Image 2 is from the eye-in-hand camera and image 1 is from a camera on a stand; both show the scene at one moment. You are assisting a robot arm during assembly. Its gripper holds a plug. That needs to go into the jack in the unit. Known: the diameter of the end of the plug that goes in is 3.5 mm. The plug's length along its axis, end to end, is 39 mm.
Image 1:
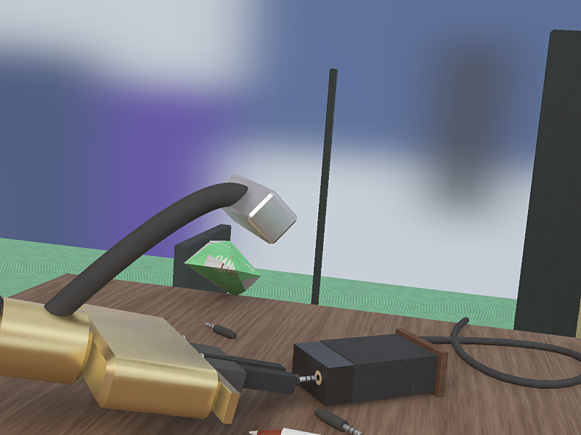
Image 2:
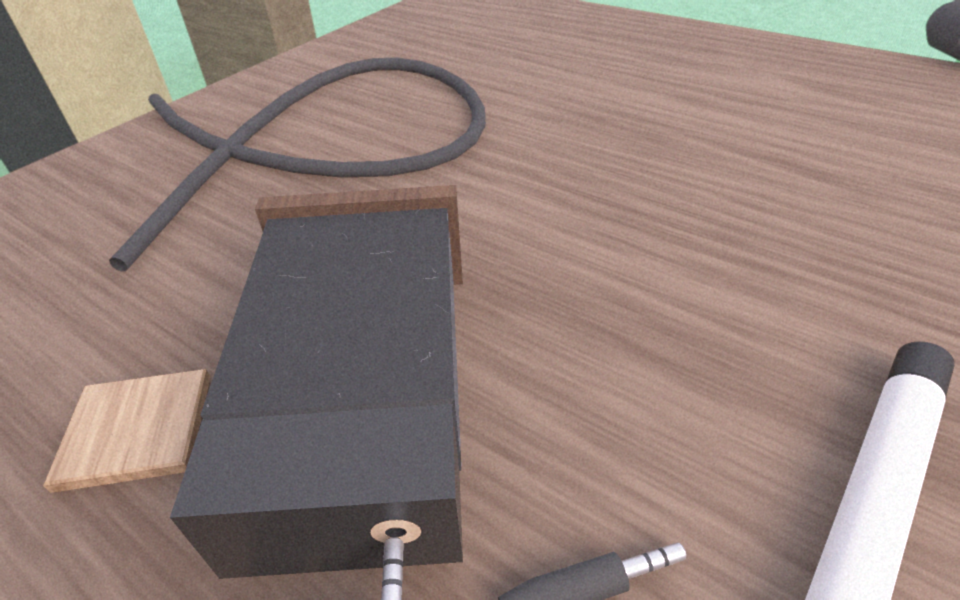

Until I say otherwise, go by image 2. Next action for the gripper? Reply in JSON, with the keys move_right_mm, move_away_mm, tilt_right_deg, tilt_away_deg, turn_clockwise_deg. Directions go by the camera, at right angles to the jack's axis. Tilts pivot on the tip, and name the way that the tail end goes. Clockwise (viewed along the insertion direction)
{"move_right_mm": 0.3, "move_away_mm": -0.1, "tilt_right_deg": 0, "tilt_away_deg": 0, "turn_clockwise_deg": 0}

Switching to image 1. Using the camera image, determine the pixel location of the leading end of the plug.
(316, 377)

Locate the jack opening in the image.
(318, 377)

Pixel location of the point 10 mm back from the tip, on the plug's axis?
(302, 379)

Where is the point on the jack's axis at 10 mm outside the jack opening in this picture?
(304, 379)

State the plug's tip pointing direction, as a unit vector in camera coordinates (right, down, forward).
[0.89, 0.00, 0.45]

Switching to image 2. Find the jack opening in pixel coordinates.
(395, 532)

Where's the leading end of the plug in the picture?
(394, 539)

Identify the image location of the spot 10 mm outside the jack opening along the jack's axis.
(393, 587)

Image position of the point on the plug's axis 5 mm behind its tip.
(392, 567)

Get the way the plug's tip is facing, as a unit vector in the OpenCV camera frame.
[-0.05, -0.68, 0.73]

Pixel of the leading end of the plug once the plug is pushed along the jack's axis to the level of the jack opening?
(394, 532)

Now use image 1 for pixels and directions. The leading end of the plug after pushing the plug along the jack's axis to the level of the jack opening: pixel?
(318, 377)

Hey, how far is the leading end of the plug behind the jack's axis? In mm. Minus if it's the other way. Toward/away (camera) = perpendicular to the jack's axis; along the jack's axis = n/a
0.3
